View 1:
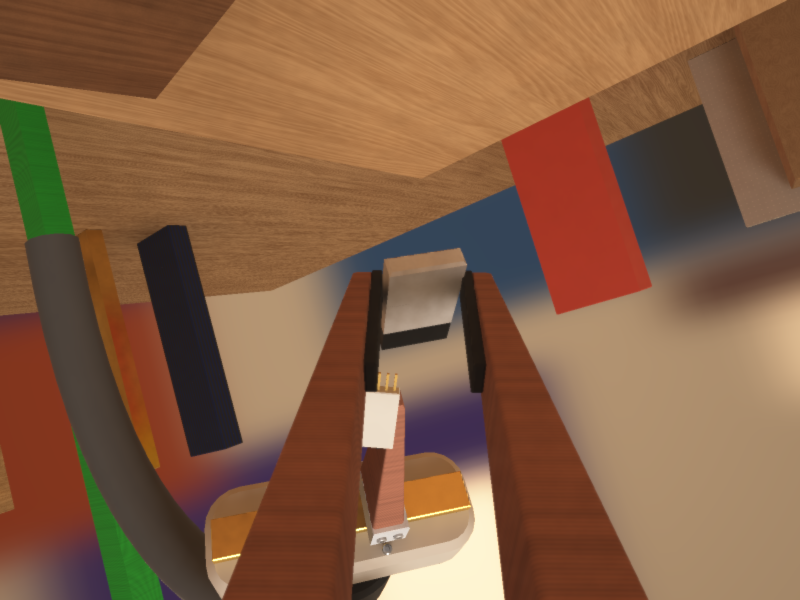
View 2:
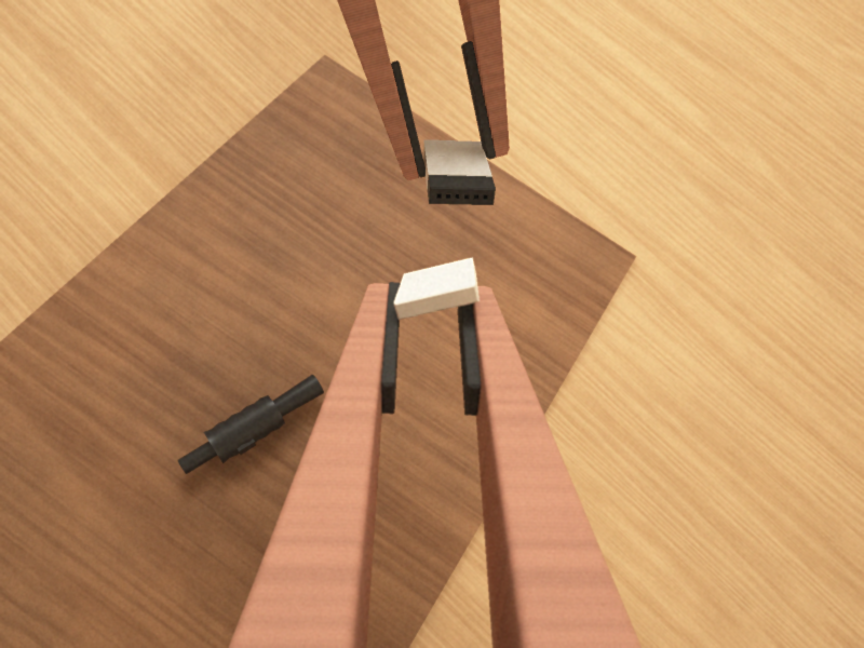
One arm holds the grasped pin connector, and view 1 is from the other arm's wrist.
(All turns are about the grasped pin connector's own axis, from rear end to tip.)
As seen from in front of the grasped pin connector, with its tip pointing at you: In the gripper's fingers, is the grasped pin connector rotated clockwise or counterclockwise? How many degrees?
Clockwise, 16.0°

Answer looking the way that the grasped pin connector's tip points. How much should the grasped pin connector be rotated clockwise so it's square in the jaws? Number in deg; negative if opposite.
+16.0

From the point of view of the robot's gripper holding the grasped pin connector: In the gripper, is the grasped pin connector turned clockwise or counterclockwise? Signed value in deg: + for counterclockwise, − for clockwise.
+16.0
